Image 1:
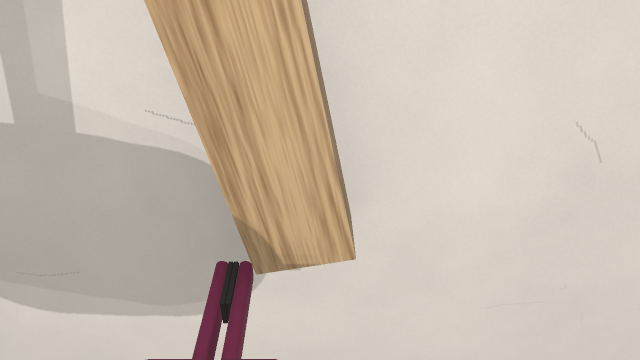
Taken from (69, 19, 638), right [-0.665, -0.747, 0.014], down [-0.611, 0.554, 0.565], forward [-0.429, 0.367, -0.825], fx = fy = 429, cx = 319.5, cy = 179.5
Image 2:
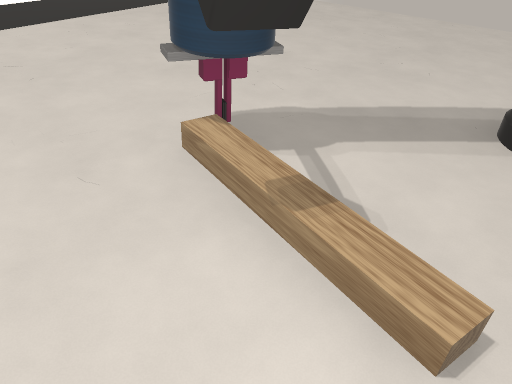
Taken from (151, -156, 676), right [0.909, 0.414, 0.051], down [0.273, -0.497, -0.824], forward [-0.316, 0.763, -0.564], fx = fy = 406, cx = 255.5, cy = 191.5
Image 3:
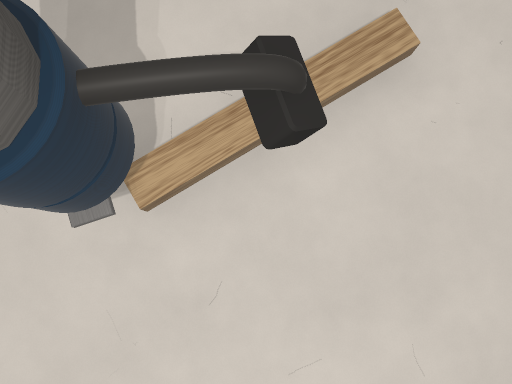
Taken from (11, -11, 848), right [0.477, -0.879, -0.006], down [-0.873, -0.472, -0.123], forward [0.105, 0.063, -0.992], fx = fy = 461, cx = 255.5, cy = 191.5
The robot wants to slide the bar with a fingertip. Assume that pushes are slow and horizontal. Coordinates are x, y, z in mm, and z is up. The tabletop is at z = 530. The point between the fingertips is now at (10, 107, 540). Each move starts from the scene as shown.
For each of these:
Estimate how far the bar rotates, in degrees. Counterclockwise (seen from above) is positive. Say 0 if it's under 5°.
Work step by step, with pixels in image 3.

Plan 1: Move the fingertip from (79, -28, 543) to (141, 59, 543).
Center of mass: (271, 110)
Path: (329, 170) to (259, 34)
Looking along the push, its line passes 16 mm right of the center of mass.
Pushing on the right turns it counterclockwise.
Answer: 33

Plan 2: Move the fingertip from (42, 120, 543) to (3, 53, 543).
Center of mass: (271, 110)
Path: (111, 115) to (168, 212)
Looking along the push, its line passes 95 mm right of the center of mass.
Pushing on the right turns it counterclockwise.
Answer: 18

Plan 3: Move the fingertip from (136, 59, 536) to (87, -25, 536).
Center of mass: (271, 110)
Path: (256, 45) to (329, 160)
Looking along the push, its line passes 16 mm left of the center of mass.
Pushing on the left turns it clockwise.
Answer: -34

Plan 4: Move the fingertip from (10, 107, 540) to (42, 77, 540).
Center of mass: (271, 110)
Path: (105, 166) to (166, 146)
Looking along the push, its line passes 1 mm right of the center of mass.
That leaves almost no lever to turn it.
Answer: 0

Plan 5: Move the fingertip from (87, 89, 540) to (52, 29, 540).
Center of mass: (271, 110)
Path: (184, 81) to (236, 167)
Looking along the push, its line passes 41 mm right of the center of mass.
Pushing on the right turns it counterclockwise.
Answer: 20

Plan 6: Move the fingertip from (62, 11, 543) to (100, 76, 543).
Center of mass: (271, 110)
Path: (265, 165) to (209, 73)
Looking along the push, its line passes 23 mm left of the center of mass.
Pushing on the left turns it clockwise.
Answer: -32

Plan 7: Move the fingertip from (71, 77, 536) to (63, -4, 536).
Center of mass: (271, 110)
Path: (189, 111) to (285, 176)
Looking along the push, its line passes 32 mm right of the center of mass.
Pushing on the right turns it counterclockwise.
Answer: 32

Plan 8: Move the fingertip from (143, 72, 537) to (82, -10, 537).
Center of mass: (271, 110)
Path: (244, 28) to (306, 156)
Looking along the push, its line passes 9 mm left of the center of mass.
Pushing on the left turns it clockwise.
Answer: -29
